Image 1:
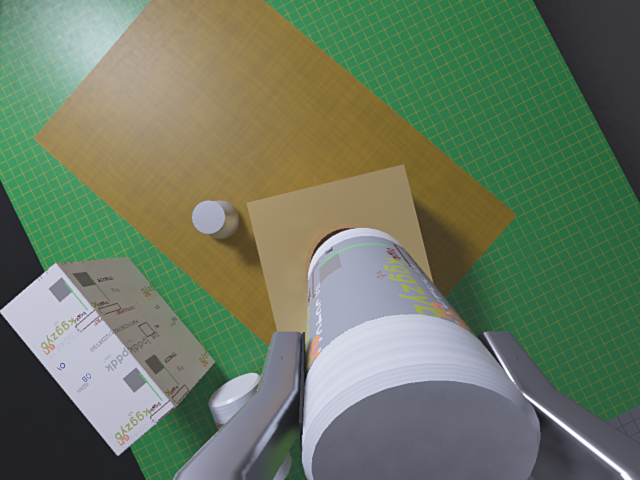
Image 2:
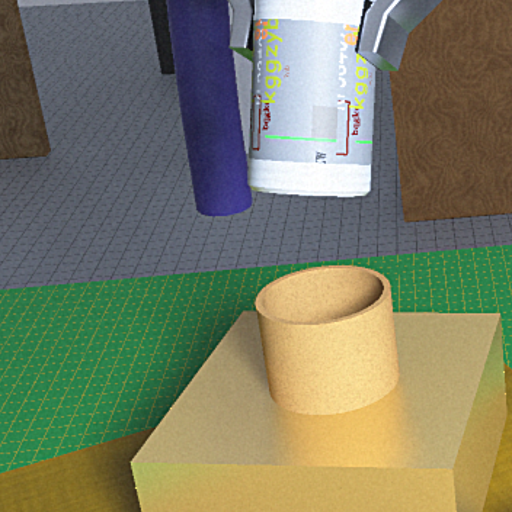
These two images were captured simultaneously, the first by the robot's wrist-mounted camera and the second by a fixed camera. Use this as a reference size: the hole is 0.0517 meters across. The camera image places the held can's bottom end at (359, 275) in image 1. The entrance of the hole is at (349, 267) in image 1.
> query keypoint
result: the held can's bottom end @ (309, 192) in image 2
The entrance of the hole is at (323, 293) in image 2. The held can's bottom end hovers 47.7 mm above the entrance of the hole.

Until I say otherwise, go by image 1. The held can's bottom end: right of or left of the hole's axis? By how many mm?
0 mm

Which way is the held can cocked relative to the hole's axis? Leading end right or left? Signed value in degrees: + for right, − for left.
-1

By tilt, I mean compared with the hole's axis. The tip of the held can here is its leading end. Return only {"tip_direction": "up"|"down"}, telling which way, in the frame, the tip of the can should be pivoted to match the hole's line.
{"tip_direction": "down"}

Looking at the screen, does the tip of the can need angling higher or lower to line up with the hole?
Lower

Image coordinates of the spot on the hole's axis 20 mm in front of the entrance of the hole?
(352, 270)

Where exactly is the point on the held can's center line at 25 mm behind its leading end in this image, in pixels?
(368, 303)

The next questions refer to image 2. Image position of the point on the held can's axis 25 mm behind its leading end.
(312, 132)

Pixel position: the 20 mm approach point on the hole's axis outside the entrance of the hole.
(318, 251)

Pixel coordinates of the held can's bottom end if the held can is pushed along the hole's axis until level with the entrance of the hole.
(323, 294)

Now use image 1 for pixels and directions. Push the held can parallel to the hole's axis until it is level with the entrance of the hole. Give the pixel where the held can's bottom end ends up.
(349, 266)

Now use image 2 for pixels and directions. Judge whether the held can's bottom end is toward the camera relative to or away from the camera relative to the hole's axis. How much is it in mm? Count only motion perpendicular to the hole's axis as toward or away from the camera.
0 mm

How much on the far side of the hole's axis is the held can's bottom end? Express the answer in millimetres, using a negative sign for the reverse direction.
0
